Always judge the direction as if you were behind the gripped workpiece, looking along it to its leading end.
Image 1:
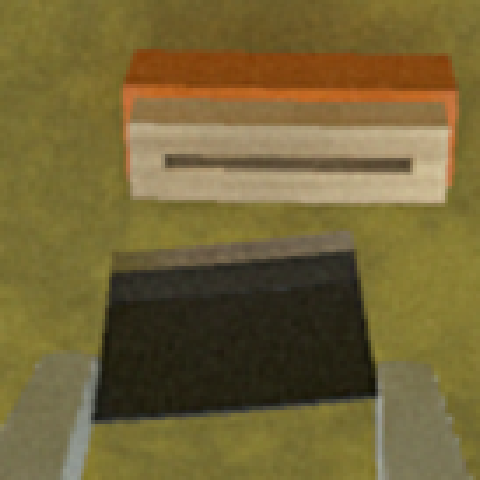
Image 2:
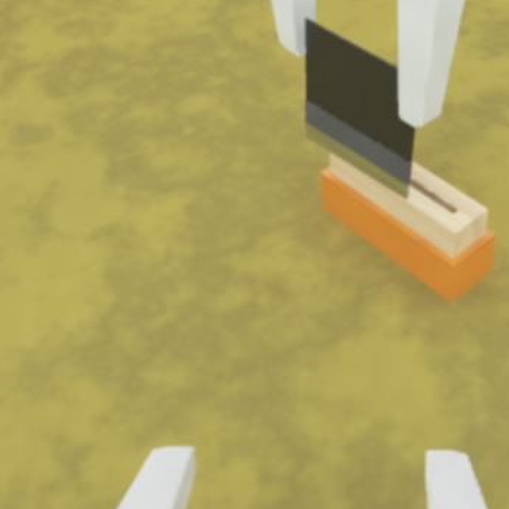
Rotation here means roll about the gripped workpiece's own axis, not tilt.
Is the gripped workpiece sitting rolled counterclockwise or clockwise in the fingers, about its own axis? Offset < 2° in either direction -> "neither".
counterclockwise

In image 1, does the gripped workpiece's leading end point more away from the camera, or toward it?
away

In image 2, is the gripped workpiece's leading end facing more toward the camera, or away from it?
away
